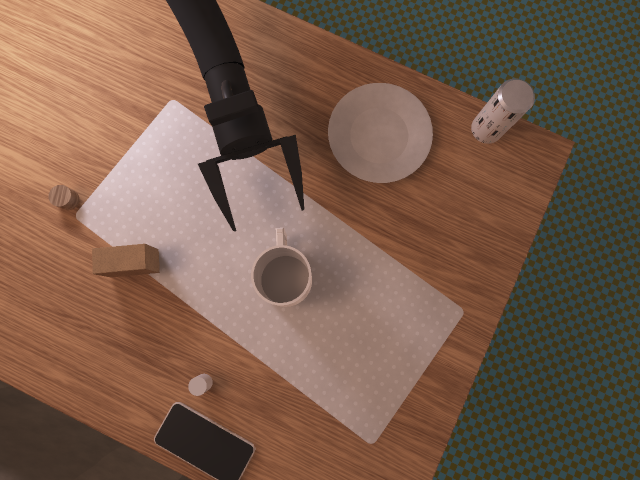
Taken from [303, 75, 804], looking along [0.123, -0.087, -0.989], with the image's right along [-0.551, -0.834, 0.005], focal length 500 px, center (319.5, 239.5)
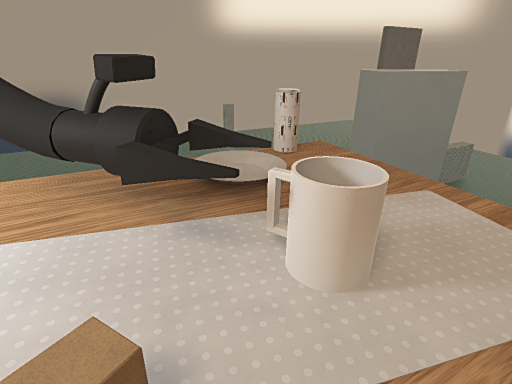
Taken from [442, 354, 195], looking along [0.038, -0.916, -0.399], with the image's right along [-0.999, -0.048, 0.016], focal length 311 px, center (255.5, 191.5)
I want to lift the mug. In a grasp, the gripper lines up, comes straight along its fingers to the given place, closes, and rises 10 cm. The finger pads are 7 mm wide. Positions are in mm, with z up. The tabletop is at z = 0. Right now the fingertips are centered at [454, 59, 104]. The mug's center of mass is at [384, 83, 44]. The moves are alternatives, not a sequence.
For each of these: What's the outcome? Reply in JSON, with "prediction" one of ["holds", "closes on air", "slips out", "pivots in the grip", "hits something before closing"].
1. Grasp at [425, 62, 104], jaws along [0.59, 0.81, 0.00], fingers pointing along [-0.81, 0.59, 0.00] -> {"prediction": "closes on air"}
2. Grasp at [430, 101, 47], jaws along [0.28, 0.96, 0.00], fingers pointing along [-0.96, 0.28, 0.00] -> {"prediction": "hits something before closing"}
